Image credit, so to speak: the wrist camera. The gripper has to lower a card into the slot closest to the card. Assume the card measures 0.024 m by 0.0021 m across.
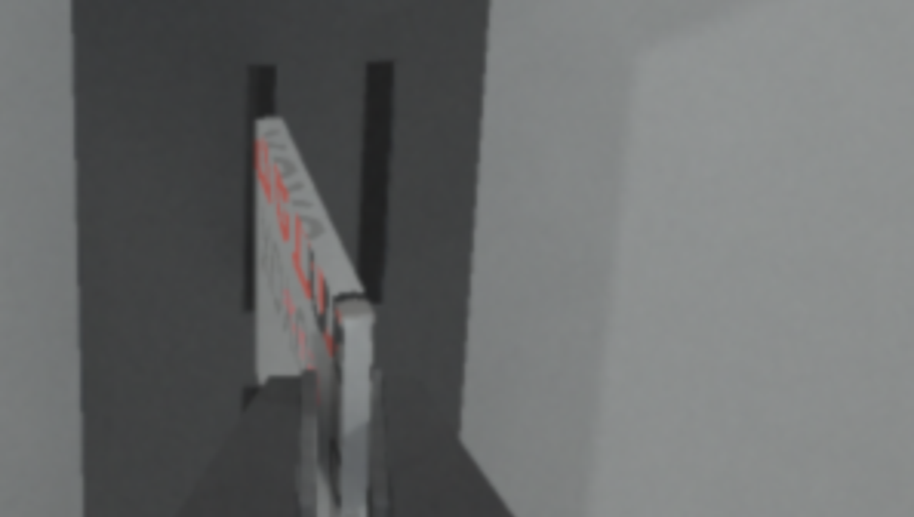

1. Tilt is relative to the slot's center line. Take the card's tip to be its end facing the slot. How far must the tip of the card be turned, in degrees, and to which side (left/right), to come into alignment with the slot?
2.3 degrees, right

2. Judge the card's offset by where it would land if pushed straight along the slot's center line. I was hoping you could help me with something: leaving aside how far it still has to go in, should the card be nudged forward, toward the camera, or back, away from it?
forward

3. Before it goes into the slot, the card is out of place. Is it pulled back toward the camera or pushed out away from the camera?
Pushed out

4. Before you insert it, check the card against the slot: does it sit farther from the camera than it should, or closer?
Farther

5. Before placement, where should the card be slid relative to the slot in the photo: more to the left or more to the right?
It should be slid more to the right.
